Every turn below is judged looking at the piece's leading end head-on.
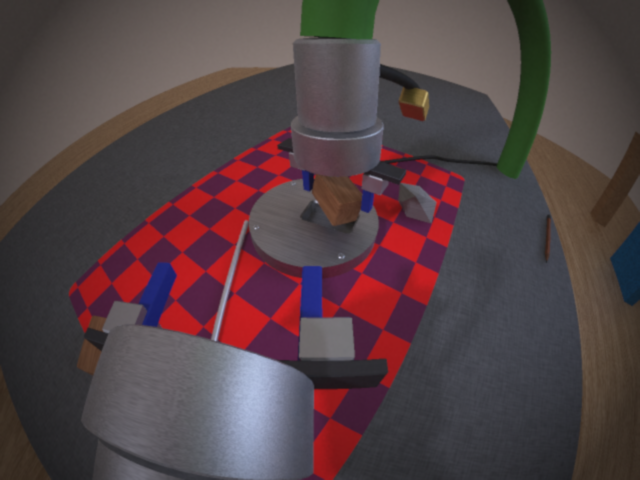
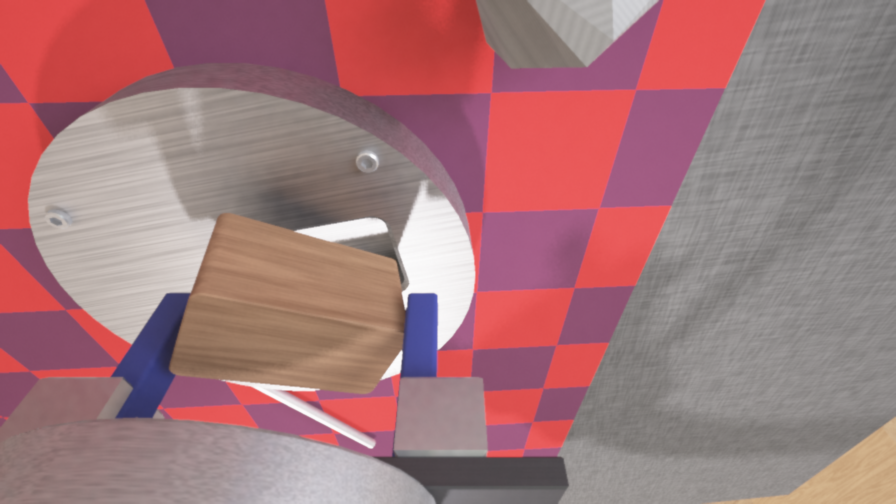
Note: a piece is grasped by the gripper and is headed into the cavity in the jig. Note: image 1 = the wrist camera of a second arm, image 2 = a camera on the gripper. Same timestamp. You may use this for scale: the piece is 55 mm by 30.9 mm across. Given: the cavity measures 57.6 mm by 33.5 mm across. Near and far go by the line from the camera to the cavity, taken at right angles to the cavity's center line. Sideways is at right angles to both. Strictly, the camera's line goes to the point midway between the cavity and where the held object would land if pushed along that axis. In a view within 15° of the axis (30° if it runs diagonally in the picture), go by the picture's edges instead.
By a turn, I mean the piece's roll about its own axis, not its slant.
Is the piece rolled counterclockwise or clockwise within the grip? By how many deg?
31 degrees counterclockwise

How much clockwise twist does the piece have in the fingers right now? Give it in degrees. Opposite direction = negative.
-31
